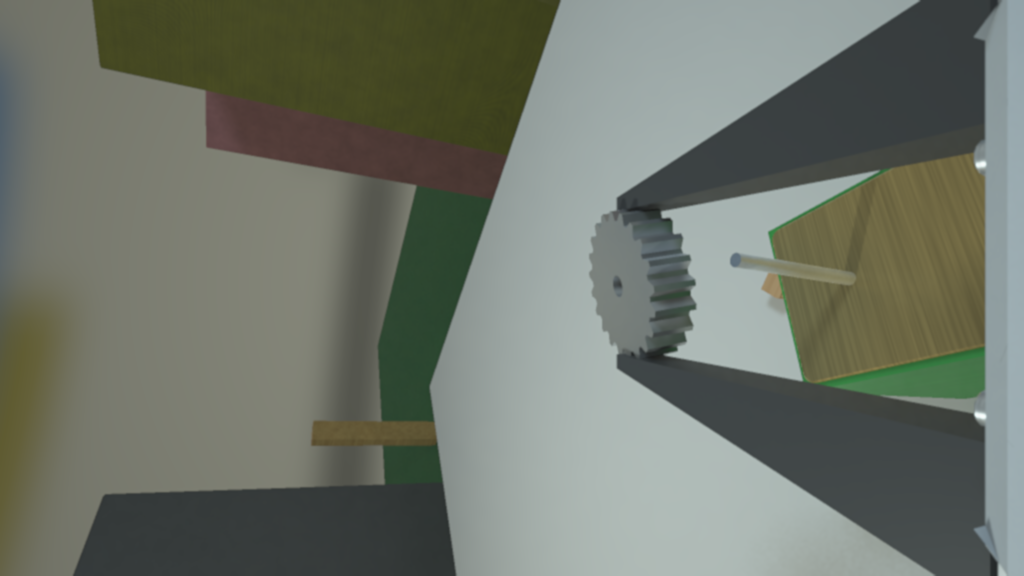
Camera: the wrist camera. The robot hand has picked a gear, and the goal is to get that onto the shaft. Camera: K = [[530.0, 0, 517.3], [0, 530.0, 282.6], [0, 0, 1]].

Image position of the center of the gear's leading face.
[654, 280]

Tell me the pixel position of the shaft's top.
[735, 260]

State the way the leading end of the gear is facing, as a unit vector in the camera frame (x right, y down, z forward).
[0.96, -0.15, 0.23]

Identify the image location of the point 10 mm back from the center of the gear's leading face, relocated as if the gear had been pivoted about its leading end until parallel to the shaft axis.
[630, 277]

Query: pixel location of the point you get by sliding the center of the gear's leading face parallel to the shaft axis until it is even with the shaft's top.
[732, 290]

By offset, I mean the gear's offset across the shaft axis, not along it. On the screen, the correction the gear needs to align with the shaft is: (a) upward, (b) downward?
(a) upward

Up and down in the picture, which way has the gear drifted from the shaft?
Down

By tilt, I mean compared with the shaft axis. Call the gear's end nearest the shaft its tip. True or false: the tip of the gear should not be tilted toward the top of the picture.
True

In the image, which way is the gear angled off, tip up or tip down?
Tip up

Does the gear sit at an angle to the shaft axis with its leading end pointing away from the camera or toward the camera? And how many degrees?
toward, 7°

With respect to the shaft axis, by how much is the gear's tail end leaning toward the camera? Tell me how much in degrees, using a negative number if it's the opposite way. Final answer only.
-7
